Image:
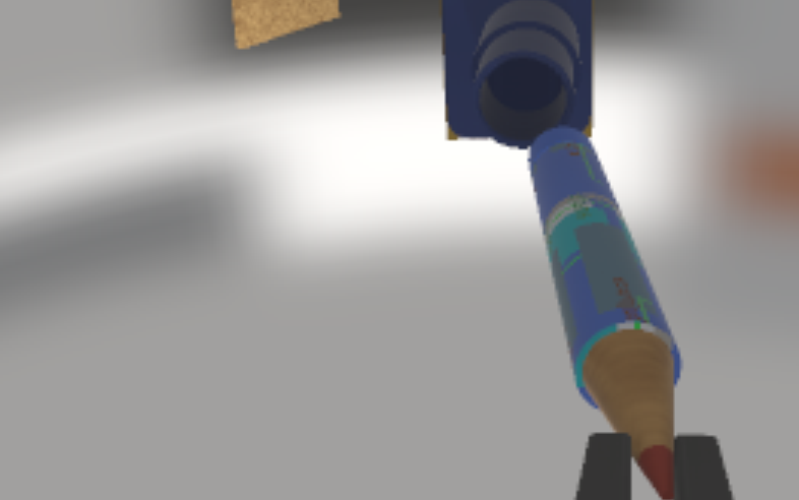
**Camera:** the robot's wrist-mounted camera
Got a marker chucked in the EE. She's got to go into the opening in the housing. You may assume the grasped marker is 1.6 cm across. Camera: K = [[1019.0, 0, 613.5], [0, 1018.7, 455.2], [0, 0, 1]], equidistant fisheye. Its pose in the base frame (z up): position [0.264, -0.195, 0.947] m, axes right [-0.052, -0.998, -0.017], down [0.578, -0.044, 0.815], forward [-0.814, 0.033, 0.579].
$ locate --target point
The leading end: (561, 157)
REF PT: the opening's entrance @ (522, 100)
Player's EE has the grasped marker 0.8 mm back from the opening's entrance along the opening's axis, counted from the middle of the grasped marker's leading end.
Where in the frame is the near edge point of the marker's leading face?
(563, 129)
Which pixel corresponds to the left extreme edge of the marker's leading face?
(532, 157)
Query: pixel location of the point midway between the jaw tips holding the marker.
(652, 458)
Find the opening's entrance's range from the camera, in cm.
24.1 cm
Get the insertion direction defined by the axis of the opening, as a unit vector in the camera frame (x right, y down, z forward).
[-0.05, -0.58, 0.81]
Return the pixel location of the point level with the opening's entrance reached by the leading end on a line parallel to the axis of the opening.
(561, 156)
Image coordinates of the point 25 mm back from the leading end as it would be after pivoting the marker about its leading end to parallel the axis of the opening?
(562, 194)
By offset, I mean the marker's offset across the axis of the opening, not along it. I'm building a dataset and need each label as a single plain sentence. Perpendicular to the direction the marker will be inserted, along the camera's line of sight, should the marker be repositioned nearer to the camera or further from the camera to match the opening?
It should be repositioned nearer to the camera.
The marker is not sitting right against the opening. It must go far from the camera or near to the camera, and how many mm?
Near to the camera, by 13.6 mm.
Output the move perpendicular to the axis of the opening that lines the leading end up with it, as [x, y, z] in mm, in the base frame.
[0.9, 9.0, -14.2]
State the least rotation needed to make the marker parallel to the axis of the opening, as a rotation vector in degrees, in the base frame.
[0, -1, 5]
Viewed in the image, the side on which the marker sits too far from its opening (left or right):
Right
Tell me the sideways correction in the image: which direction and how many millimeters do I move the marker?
Left, 9.8 mm
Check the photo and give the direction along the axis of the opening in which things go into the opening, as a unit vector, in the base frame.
[-0.99, 0.10, 0.00]
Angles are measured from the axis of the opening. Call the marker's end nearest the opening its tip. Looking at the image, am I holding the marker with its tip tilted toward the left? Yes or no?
Yes
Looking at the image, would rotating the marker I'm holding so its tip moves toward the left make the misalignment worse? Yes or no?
Yes
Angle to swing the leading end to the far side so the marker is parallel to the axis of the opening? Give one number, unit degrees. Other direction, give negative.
-1.1
